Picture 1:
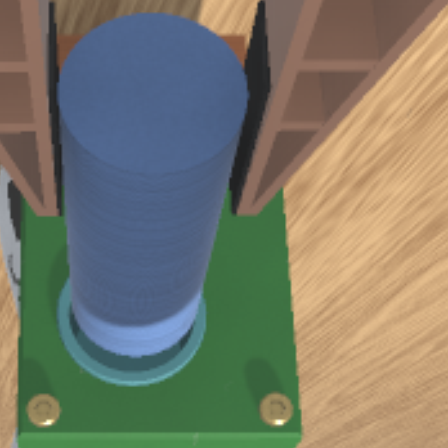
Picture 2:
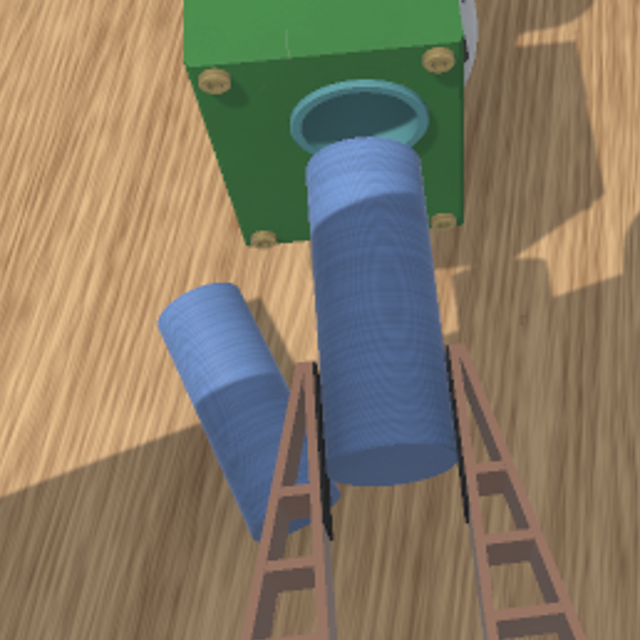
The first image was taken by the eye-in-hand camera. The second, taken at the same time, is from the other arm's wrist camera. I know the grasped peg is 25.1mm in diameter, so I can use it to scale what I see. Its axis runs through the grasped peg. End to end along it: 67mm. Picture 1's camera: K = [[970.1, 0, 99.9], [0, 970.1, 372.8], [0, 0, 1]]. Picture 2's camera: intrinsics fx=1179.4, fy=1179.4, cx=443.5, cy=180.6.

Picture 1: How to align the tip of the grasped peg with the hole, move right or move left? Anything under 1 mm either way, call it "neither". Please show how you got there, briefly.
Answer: Leading end at (134, 296), hole at (131, 312)
Gap along the axis ≈ 12.3 mm
Pushed straight in, it lands at (132, 320)
Its miss has a component of 1.2 px right
Scale that way ≈ 4.8 px/mm
Offset = 1.2 / 4.8 = 0.2 mm
Answer: neither

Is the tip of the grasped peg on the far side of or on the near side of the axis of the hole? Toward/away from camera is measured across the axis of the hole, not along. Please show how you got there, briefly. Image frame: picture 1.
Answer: Picture 1: leading end at (134, 296), hole at (131, 312)
Picture 2: leading end at (363, 168), hole at (360, 126)
Let g be the gap along the axis, d the offset away from picture 1's camera, and s the offset to the right in picture 1
s ≈ 0.2 mm
In picture 1 it looks 3.2 mm out along the axis: 0.39 g + 0.92 d = 3.2
In picture 2 it looks 9.2 mm out along the axis: 0.83 g + 0.55 d - 0.05 s = 9.2
Solving: g = 12.2 mm, d = -1.7 mm
Answer: Near side
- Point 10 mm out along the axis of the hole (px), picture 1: (134, 292)
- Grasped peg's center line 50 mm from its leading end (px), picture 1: (146, 158)
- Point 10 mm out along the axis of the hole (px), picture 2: (363, 164)
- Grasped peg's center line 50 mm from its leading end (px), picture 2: (384, 383)
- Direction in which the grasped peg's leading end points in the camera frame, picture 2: [-0.12, -0.85, 0.51]
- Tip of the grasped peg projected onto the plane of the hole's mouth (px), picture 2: (359, 121)

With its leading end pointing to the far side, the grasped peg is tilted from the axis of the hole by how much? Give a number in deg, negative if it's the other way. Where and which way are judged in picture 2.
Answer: 0
